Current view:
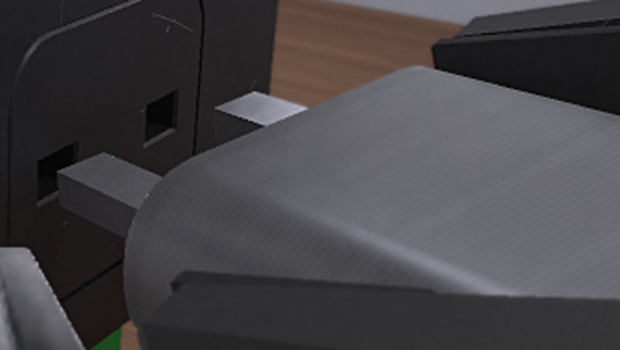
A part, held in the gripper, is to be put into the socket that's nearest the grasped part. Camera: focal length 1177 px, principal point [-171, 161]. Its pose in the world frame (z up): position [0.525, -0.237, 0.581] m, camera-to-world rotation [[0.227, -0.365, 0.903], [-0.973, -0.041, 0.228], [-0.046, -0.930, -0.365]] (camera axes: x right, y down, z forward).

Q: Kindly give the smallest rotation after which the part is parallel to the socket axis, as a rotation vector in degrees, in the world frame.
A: [0, 0, 18]
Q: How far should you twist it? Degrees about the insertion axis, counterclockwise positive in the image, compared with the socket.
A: -6
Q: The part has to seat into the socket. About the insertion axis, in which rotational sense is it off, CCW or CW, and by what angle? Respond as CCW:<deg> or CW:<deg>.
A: CCW:6
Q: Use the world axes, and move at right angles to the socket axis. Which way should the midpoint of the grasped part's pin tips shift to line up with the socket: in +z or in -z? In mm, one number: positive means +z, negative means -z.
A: -1.1
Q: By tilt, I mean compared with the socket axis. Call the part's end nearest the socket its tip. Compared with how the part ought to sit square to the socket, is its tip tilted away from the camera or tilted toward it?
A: Away from the camera
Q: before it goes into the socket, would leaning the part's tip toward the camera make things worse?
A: no
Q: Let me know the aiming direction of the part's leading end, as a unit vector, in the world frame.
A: [0.75, 0.67, -0.01]
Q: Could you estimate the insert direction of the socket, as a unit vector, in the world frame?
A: [0.51, 0.86, 0.00]
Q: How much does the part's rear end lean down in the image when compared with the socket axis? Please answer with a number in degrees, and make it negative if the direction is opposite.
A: 7
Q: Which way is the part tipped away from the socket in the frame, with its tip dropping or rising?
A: rising
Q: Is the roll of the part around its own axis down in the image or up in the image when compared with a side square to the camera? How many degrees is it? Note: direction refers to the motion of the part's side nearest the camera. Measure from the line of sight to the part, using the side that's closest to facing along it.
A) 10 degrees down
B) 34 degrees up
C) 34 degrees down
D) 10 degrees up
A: C
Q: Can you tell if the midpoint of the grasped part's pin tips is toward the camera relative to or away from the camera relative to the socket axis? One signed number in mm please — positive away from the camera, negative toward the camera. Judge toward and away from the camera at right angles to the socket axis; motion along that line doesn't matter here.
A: -0.4
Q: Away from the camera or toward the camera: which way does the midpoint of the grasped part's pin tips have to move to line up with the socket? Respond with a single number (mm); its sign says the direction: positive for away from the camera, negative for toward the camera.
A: 0.4
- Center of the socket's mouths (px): [112, 144]
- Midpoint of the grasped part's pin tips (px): [157, 145]
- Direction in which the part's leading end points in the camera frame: [-0.48, -0.29, 0.83]
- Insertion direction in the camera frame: [-0.72, -0.22, 0.65]
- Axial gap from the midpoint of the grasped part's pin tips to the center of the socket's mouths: 5.5 mm
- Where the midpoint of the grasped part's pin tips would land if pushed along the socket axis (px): [113, 134]
